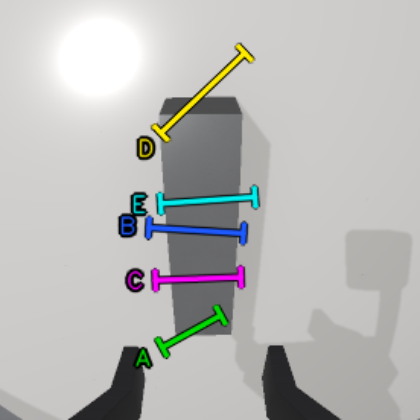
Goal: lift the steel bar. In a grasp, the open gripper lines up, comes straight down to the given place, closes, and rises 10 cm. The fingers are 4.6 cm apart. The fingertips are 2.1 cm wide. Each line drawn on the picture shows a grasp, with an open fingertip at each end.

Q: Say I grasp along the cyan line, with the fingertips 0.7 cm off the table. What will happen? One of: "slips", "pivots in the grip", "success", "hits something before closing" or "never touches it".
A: success
